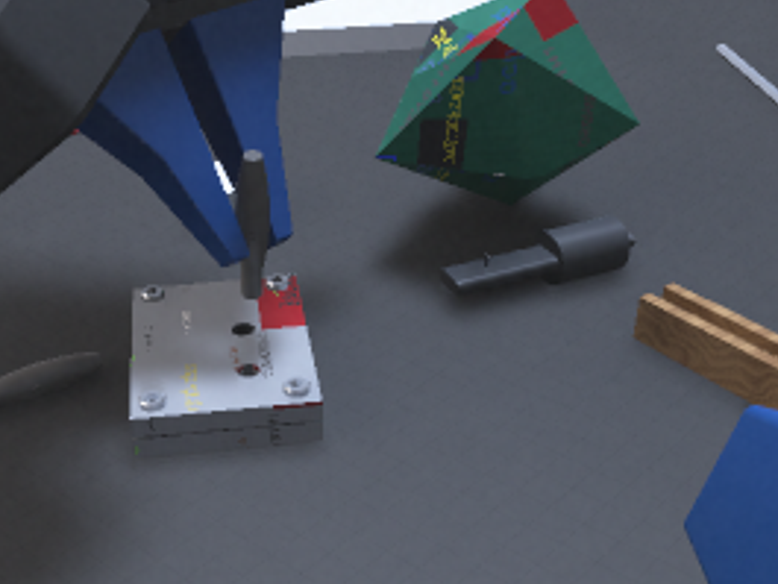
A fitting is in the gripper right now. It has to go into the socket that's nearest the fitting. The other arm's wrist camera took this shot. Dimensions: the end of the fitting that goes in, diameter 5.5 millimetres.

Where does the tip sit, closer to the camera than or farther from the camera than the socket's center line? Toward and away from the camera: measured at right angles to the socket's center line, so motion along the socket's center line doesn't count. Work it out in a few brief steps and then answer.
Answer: Tip at (251, 294), socket at (243, 329)
Gap along the axis ≈ 12.4 mm
Pushed straight in, it lands at (255, 336)
Its miss has a component of 8.2 px closer to the camera
Scale that way ≈ 1.97 px/mm
Offset = 8.2 / 1.97 = 4.2 mm
=> Closer

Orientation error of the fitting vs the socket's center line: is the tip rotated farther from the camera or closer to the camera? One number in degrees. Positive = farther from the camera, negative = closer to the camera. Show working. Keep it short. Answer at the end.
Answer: If it were straight, the fitting would be seen about 61° from end-on
It's seen about 52° from end-on
Its back end leans 61 - 52 = 9° closer to the camera, so its tip points farther from the camera
=> 9
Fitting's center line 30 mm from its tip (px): (252, 191)
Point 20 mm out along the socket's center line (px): (237, 260)
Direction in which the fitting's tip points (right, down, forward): [-0.01, 0.67, 0.74]
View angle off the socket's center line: 60 deg
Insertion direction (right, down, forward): [0.06, 0.78, 0.62]
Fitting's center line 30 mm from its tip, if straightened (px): (243, 181)
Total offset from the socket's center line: 5.1 mm
